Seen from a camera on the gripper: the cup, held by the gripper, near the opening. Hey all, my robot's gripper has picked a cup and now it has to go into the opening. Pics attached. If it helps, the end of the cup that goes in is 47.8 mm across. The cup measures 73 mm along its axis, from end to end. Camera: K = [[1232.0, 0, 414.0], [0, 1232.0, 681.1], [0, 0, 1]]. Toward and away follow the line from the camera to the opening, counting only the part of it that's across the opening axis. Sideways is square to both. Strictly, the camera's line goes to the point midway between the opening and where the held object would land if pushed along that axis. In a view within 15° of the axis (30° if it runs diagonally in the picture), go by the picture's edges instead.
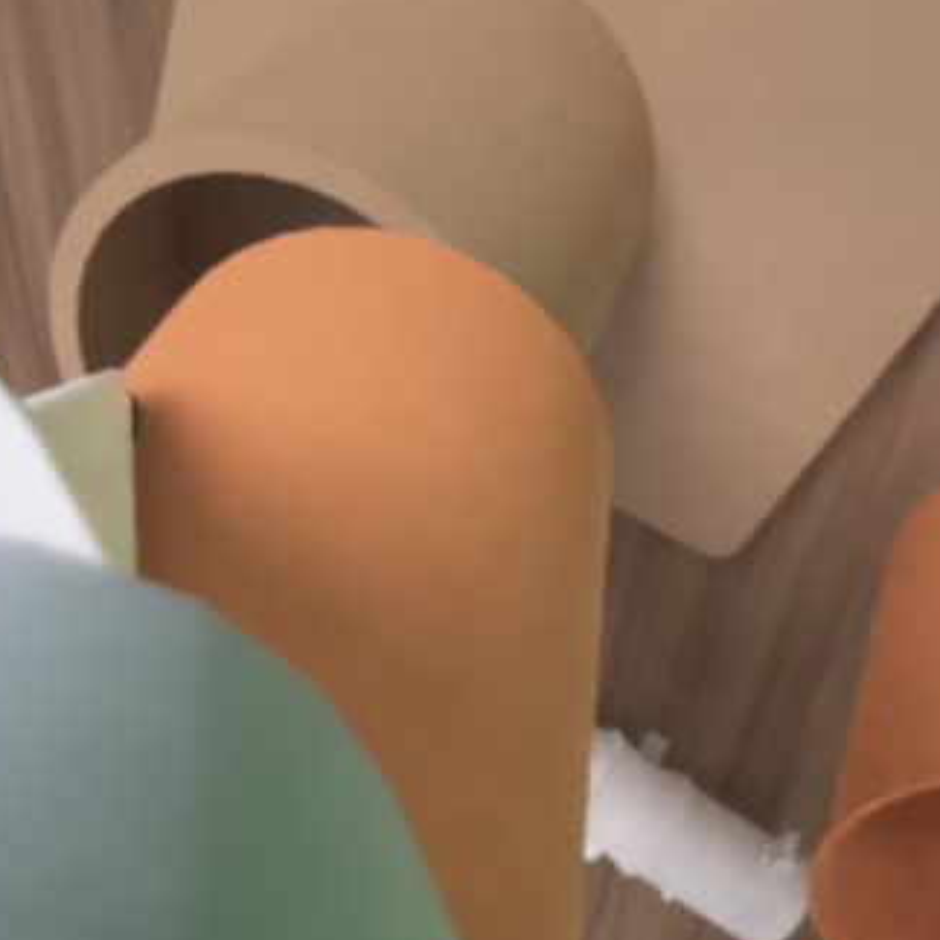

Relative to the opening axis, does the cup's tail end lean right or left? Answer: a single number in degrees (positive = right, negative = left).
6
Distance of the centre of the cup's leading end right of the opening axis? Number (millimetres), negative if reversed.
11.8
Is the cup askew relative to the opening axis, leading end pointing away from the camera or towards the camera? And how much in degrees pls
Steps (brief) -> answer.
Leading end at [374, 456]
30 mm back along its center line: [296, 656]
If it were straight, that would be at [250, 653]
The difference has a component of 20.5 px towards the camera
At about 7.46 px/mm, that's 20.5 / 7.46 = 2.7 mm
Its tail end leans asin(2.7 / 30) = 5° that way, so its leading end points away from the camera
=> 5 degrees away
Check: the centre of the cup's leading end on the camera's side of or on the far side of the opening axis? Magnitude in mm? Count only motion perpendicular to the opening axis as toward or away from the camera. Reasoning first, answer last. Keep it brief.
Leading end at [374, 456], opening at [280, 398]
Gap along the axis ≈ 14.0 mm
Pushed straight in, it lands at [420, 384]
Its miss has a component of 94.5 px towards the camera
Scale that way ≈ 7.01 px/mm
Offset = 94.5 / 7.01 = 13.5 mm
=> 13.5 mm to the camera's side
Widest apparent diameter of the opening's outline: 469 px
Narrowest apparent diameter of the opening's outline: 346 px
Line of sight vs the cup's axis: 37 degrees
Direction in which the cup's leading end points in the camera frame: [0.20, -0.69, 0.70]
